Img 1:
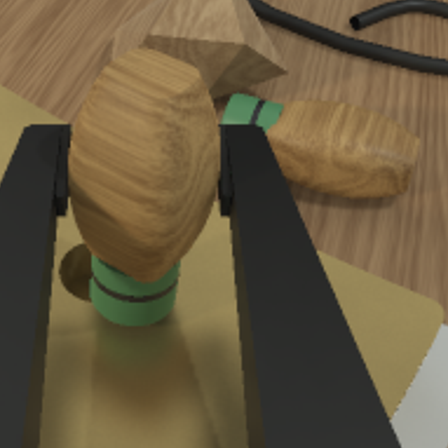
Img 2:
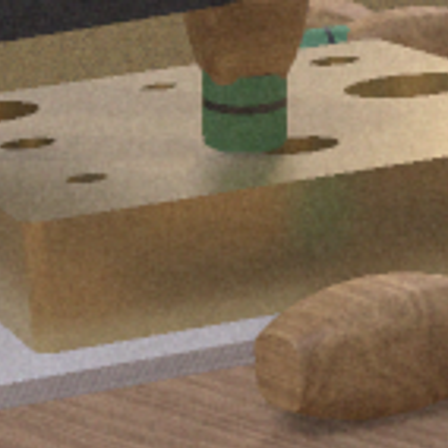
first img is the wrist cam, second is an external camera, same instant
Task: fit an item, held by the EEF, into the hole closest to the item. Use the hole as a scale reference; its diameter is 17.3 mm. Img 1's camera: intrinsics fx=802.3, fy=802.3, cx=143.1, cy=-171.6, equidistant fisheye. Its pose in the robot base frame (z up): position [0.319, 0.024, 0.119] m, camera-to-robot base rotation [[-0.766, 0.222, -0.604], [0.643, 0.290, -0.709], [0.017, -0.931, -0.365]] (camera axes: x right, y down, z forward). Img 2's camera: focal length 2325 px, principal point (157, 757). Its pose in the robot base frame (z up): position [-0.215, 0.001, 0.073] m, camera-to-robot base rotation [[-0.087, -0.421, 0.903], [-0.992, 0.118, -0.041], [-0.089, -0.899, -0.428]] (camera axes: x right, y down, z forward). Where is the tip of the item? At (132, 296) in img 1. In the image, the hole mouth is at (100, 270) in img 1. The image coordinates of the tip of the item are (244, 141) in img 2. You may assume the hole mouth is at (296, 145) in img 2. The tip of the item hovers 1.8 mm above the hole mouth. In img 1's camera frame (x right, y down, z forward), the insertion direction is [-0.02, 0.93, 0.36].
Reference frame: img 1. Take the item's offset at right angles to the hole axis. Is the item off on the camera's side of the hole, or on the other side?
the camera's side

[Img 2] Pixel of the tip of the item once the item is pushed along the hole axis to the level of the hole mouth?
(245, 150)

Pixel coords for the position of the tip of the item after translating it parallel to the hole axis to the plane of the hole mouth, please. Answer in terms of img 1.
(132, 301)

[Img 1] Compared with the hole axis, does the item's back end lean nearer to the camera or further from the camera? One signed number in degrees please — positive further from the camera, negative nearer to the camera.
6.5

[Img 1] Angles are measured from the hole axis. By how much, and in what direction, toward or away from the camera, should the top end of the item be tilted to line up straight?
6.5° toward the camera

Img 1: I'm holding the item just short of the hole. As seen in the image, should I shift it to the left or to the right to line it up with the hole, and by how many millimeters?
To the left, 6 mm

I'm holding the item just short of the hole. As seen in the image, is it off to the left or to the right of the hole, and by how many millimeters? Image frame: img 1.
To the right, 6 mm

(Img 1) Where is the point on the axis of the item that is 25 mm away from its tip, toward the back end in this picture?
(140, 207)

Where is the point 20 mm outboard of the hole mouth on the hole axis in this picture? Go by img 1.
(99, 209)

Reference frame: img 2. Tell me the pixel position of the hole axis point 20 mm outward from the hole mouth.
(290, 42)

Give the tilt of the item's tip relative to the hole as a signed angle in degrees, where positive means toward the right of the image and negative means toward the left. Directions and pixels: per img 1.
-2.9°

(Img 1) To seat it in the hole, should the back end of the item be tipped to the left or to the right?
left

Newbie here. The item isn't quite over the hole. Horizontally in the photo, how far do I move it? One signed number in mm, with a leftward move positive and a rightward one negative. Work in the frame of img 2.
-10 mm

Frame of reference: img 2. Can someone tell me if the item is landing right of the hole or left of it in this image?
It's landing left of it.
